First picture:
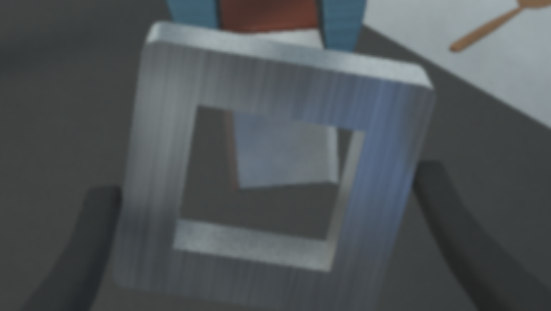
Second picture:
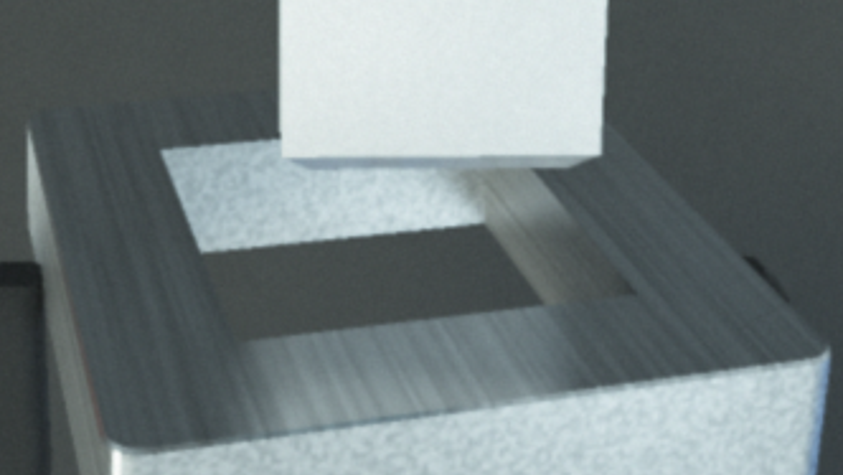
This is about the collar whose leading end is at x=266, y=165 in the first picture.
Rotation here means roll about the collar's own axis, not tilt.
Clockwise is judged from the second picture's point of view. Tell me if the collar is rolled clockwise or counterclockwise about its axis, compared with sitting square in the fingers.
counterclockwise
